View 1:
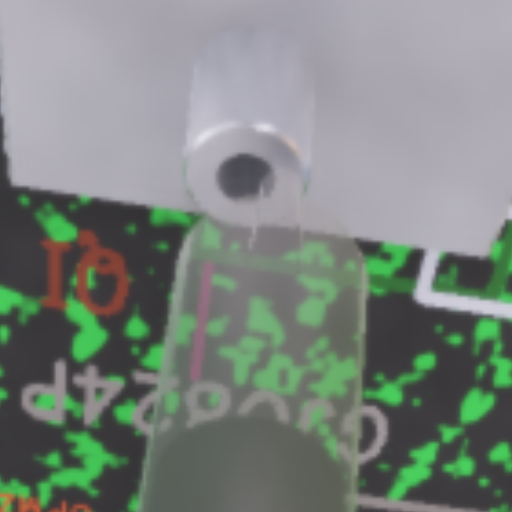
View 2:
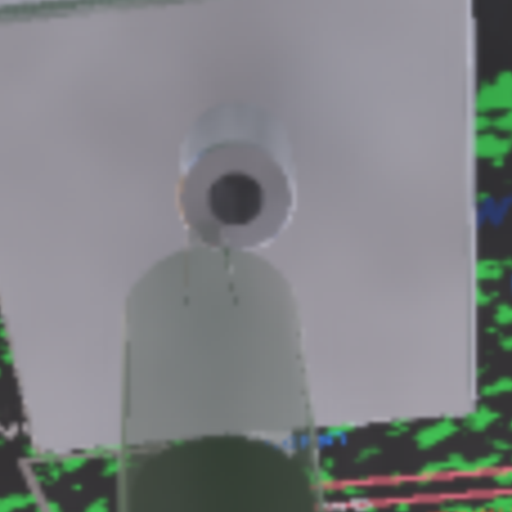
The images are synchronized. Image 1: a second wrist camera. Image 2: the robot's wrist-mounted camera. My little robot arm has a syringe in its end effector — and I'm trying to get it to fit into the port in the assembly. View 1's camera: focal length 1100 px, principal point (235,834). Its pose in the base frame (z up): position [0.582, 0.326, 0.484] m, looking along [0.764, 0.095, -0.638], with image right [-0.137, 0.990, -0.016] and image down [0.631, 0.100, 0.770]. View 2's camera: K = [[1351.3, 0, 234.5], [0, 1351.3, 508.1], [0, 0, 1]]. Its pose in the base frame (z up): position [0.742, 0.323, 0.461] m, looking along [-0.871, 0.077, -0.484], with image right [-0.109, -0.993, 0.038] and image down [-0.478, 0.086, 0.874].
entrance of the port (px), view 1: (245,179)
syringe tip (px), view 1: (281,188)
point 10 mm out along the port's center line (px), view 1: (239,258)
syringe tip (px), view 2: (206,237)
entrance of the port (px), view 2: (235,199)
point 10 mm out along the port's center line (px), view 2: (234,237)
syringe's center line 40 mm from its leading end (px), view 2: (221,496)
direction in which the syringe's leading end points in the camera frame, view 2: [-0.05, -0.73, 0.69]
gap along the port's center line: 3.3 mm
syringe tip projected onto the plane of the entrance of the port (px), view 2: (207,225)
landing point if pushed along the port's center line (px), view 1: (283,163)
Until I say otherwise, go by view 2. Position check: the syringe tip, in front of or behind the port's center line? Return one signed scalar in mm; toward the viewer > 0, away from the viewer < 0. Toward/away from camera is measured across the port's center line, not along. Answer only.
-3.3
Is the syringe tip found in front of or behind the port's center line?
behind
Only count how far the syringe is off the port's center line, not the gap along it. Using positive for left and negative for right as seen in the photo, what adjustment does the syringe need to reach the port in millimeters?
-3.1 mm
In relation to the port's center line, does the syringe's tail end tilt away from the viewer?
yes
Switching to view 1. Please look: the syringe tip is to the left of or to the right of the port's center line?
right
